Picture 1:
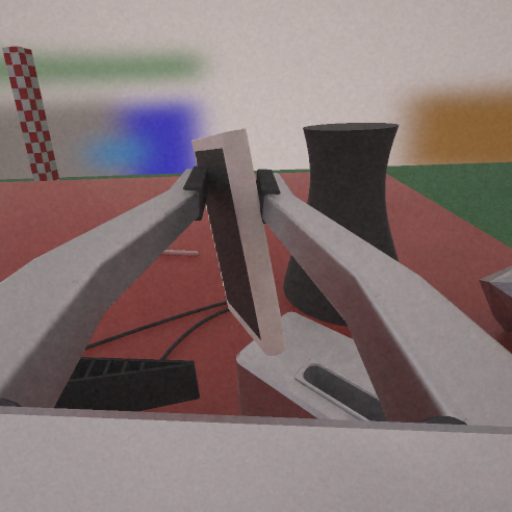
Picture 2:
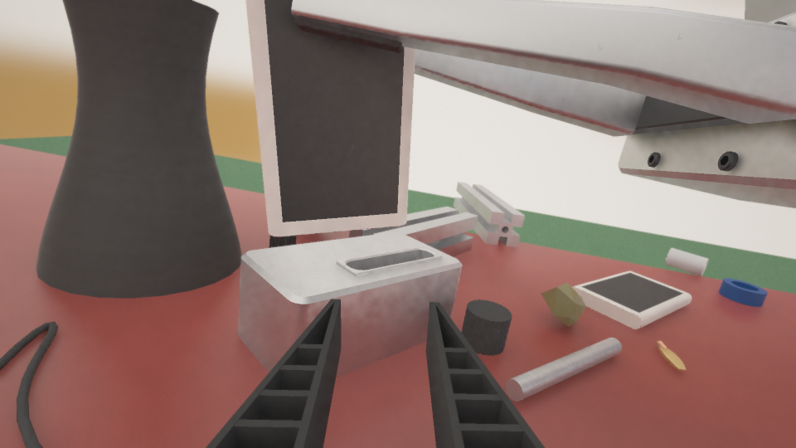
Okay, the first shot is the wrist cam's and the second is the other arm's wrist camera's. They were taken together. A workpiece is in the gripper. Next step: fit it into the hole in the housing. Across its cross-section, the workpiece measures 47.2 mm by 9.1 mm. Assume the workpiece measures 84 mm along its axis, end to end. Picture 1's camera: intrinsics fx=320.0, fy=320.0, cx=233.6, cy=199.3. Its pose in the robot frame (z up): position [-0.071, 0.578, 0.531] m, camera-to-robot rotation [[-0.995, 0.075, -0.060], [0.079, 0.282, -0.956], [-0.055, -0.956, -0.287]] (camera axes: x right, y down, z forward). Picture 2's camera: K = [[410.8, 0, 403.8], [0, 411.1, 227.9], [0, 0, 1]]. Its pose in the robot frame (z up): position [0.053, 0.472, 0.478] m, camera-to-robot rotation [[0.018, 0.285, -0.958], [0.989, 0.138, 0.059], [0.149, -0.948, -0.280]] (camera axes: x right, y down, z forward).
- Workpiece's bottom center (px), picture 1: (253, 324)
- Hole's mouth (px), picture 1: (358, 399)
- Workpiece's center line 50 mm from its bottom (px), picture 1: (231, 217)
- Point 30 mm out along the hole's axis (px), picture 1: (362, 337)
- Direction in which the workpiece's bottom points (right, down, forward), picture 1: [0.19, 0.96, 0.19]
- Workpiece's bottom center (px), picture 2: (340, 225)
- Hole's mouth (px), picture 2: (393, 257)
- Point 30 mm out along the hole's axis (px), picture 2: (403, 193)
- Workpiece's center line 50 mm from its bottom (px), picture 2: (337, 70)
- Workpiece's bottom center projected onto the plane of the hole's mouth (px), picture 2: (333, 288)
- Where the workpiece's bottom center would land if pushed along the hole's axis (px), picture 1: (255, 367)

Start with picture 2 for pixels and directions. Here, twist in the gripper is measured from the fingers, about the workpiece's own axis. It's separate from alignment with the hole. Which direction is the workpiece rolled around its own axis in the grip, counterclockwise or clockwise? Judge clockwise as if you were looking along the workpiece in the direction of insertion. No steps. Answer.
Counterclockwise

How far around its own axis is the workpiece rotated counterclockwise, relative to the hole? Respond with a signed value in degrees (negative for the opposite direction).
-24

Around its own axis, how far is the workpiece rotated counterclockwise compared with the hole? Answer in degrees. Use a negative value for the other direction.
-24

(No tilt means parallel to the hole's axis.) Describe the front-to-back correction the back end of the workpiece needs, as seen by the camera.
Leaning away from the camera

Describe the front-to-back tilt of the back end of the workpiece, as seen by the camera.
Leaning toward the camera

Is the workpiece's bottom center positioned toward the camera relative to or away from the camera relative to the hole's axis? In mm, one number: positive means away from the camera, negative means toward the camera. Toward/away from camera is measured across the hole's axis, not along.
-38.9

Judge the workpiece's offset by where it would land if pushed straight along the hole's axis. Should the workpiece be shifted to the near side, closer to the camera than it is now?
No

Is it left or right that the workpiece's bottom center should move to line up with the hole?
Right

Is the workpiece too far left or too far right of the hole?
left
